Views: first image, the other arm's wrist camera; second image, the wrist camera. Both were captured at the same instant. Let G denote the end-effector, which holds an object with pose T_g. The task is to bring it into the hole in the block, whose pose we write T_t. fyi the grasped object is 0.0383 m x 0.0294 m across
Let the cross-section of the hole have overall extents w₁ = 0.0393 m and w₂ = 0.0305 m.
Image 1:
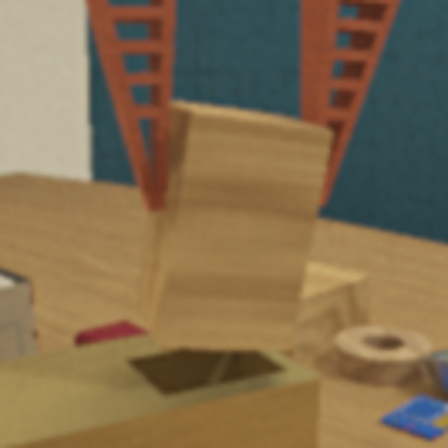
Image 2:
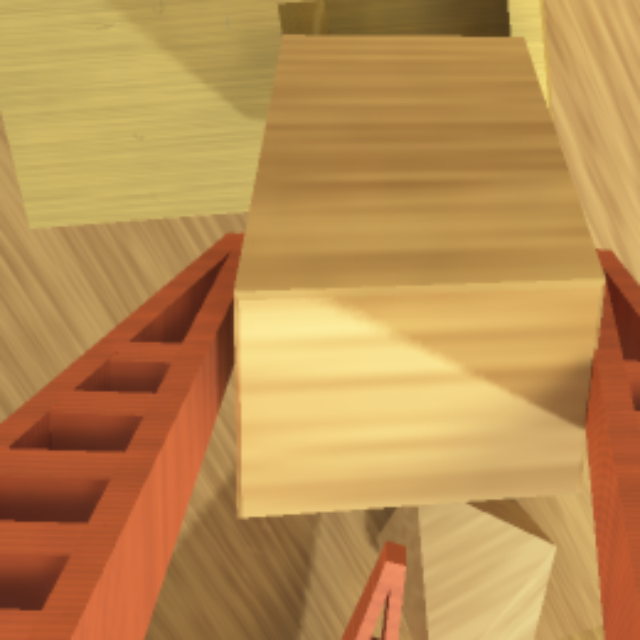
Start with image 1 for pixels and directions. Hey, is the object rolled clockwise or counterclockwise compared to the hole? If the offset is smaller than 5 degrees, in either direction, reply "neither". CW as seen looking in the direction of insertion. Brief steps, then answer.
Across its tip, its midline runs from [148, 329] to [270, 333]
Matched to the hole, that would run from [151, 333] to [266, 330]
So it's rolled about 9° clockwise
Final answer: clockwise
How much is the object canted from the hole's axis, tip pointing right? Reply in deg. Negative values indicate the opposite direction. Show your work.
Tip at [211, 331]
50 mm back along its center line: [238, 160]
If it were straight, that would be at [209, 158]
The difference has a component of 28.7 px right
At about 3.71 px/mm, that's 28.7 / 3.71 = 7.7 mm
Its rear end leans asin(7.7 / 50) = 9° that way, so its tip points left
Final answer: -9
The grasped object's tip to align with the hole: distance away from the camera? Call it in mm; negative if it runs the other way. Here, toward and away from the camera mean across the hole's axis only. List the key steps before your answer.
Image 1: tip at [211, 331], hole at [205, 364]
Image 2: tip at [402, 115], hole at [402, 76]
Let g be the gap along the axis, d the offset away from image 1's camera, and s the offset to the right in image 1
s ≈ 1.9 mm
In image 1 it looks 9.6 mm out along the axis: 0.93 g + 0.38 d = 9.6
In image 2 it looks 6.1 mm out along the axis: 0.43 g - 0.9 d + 0.06 s = 6.1
Solving: g = 10.9 mm, d = -1.4 mm
Final answer: 1.4
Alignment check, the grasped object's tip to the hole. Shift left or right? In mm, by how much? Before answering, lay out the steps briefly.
Tip at [211, 331], hole at [205, 364]
Gap along the axis ≈ 11.0 mm
Pushed straight in, it lands at [211, 366]
Its miss has a component of 6.5 px right
Scale that way ≈ 3.39 px/mm
Offset = 6.5 / 3.39 = 1.9 mm
Final answer: left, 1.9 mm
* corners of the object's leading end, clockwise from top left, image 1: [138, 312], [254, 317], [287, 351], [160, 348]
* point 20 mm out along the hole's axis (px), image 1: [204, 300]
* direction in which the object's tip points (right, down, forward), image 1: [-0.17, 0.89, 0.42]
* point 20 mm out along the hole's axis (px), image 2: [386, 129]
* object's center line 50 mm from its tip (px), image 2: [414, 322]
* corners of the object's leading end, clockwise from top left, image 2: [287, 36], [519, 38], [507, 188], [286, 192]
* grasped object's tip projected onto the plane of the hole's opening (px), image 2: [409, 87]
